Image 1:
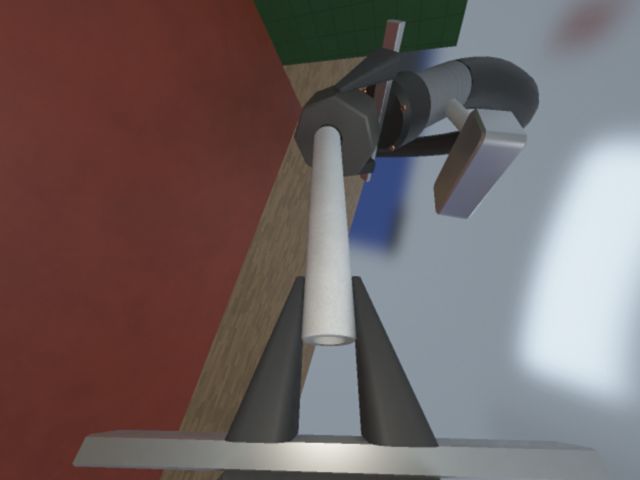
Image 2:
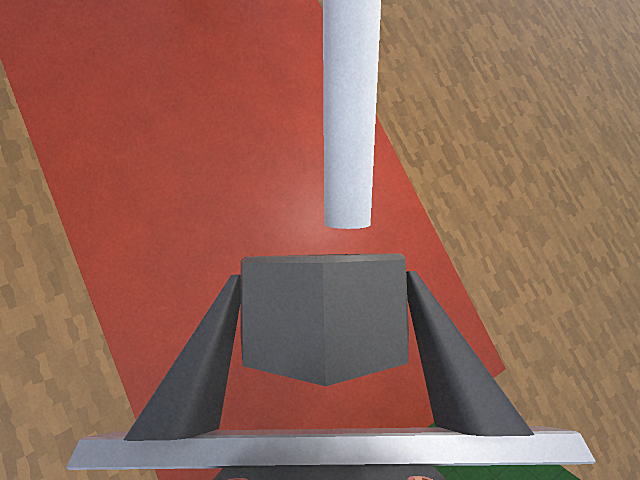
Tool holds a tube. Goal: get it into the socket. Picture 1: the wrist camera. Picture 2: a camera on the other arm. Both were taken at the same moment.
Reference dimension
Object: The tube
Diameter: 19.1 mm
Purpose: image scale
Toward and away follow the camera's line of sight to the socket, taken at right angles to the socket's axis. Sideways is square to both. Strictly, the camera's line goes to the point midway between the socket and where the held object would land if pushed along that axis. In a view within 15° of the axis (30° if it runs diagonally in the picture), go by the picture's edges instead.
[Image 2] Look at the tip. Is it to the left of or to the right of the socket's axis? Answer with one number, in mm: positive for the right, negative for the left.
+6

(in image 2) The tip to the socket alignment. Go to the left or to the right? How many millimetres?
6 mm left

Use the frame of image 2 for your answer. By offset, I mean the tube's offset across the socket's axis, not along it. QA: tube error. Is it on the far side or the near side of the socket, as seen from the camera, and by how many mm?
Near side, 2 mm

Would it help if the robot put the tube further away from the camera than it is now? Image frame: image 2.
Yes

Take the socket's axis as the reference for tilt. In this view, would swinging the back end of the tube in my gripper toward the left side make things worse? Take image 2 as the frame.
No

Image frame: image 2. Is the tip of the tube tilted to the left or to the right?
The tip is tilted to the left.

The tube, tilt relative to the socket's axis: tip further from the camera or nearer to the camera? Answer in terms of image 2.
further

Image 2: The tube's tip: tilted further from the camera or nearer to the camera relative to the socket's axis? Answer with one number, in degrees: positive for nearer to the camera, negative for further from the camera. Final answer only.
-18
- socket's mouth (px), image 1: [329, 138]
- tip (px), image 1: [327, 139]
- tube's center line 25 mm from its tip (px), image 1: [327, 158]
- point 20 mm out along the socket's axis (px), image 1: [321, 151]
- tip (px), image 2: [347, 224]
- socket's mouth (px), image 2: [333, 254]
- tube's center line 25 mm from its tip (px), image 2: [348, 161]
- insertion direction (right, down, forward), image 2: [0.02, 1.00, -0.06]
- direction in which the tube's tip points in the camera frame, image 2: [0.01, 0.97, 0.25]
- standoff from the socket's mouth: 13 mm
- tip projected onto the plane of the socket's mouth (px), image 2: [348, 254]
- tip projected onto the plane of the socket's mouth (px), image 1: [332, 131]

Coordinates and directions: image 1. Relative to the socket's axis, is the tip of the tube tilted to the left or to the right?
left

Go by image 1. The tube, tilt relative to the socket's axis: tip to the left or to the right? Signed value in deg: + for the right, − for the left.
-15
